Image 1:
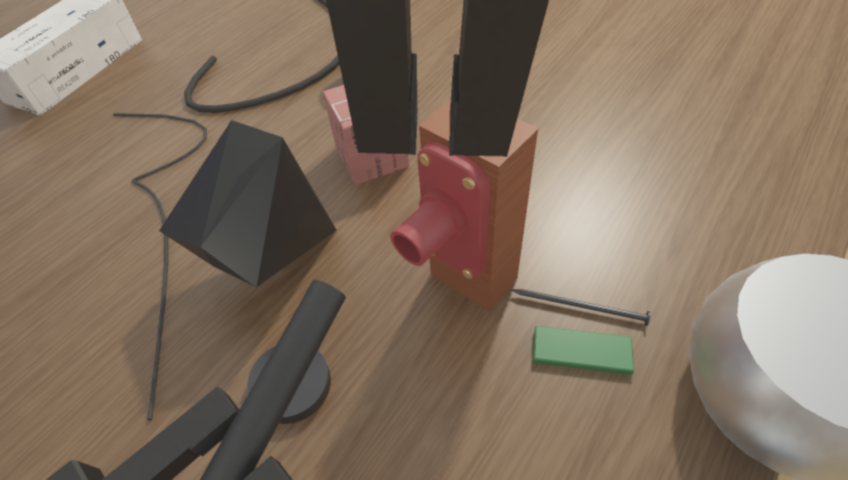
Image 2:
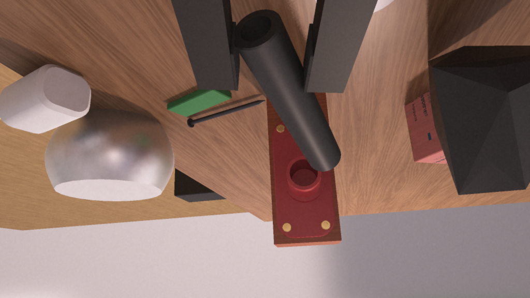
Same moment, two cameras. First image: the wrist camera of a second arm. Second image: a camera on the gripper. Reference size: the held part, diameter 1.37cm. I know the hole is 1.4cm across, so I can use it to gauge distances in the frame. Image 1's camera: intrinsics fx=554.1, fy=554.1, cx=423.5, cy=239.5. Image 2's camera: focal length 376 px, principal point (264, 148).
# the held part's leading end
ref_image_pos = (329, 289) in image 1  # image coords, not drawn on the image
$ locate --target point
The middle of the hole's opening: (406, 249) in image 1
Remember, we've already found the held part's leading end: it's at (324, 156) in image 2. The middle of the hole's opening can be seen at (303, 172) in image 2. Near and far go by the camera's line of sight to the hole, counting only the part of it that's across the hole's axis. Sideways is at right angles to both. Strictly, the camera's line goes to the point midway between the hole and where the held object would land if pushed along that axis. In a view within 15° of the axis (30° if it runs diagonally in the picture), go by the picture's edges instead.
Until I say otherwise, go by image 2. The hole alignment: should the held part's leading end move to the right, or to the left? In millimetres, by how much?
9.1 mm left
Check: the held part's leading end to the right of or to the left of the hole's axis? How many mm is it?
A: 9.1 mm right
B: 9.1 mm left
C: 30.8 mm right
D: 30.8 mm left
A
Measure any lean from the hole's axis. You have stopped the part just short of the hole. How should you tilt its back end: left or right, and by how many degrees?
Right, 15.0°
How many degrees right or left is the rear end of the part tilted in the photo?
15.0° left.
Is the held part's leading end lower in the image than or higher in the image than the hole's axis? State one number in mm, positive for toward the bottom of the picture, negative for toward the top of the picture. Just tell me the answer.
1.9
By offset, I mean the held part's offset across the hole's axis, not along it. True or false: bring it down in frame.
False
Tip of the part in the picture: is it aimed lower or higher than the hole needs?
lower
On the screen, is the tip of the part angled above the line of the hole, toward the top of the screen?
No
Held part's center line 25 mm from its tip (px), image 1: (295, 351)
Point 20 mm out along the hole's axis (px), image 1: (371, 282)
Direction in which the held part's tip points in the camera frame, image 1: [0.41, -0.83, 0.38]
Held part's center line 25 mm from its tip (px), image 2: (307, 125)
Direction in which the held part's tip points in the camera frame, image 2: [0.37, 0.46, 0.81]
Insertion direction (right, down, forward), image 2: [0.12, 0.31, 0.94]
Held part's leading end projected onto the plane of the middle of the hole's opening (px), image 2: (322, 175)
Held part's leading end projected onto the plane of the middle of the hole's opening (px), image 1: (389, 234)
